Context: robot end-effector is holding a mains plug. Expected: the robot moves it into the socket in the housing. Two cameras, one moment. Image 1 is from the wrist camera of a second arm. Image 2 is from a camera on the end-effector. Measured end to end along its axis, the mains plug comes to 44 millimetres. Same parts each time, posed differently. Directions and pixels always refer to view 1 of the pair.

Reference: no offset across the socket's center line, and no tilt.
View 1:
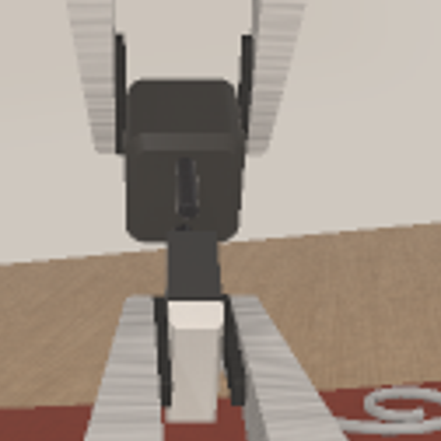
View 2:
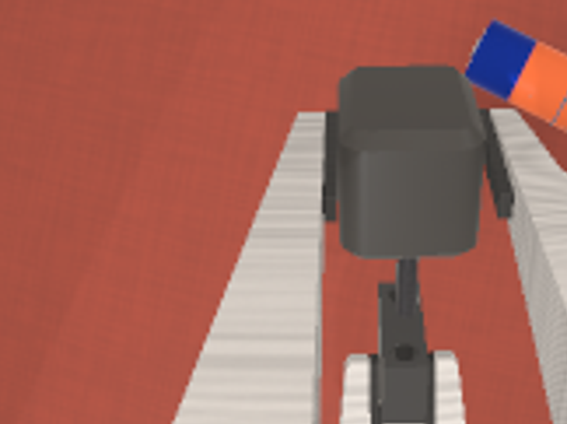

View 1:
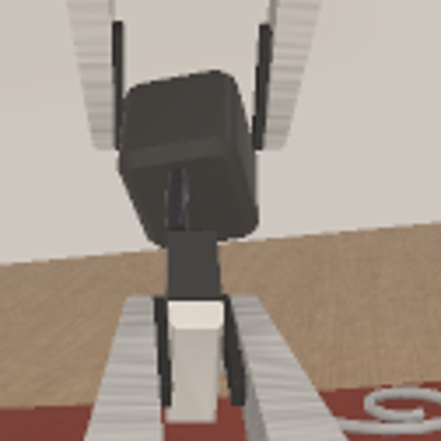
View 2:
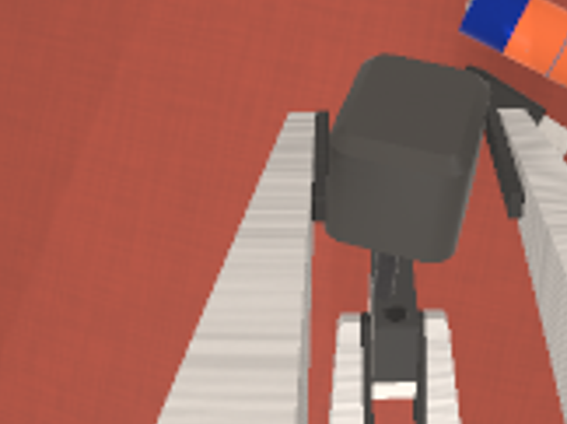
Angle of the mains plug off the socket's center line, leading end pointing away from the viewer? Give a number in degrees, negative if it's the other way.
6.8

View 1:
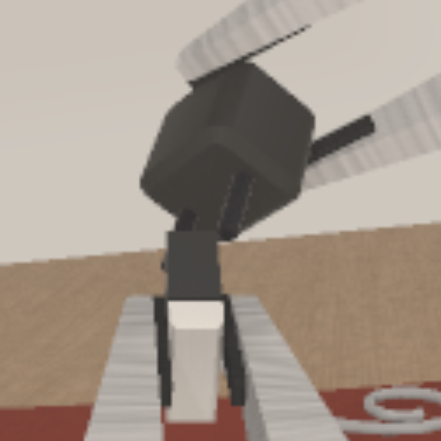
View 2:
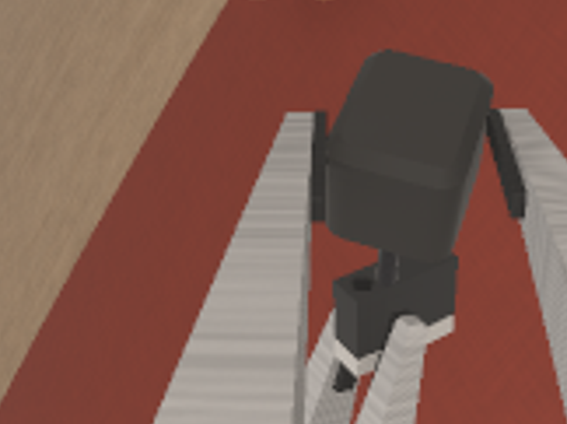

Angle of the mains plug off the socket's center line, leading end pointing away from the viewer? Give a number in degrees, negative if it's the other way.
7.6

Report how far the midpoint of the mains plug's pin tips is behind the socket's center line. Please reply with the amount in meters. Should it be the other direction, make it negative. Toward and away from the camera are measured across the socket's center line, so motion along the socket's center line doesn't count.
-0.001

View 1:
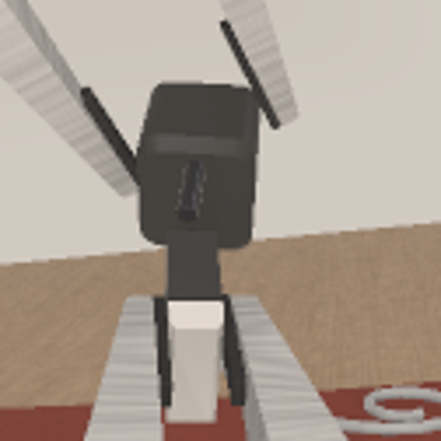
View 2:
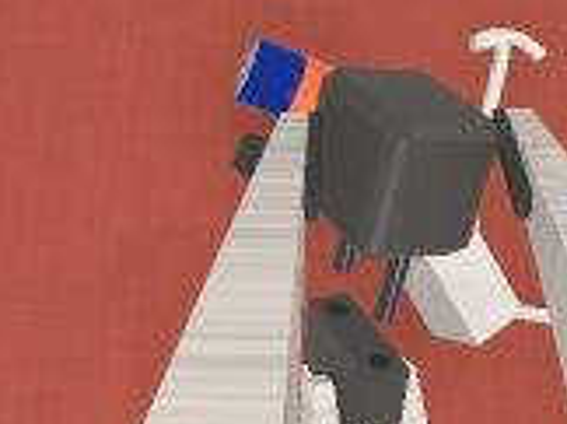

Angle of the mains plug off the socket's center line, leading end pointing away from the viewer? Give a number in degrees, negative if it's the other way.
-1.5

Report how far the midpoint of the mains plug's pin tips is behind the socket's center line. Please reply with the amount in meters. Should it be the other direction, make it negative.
0.000
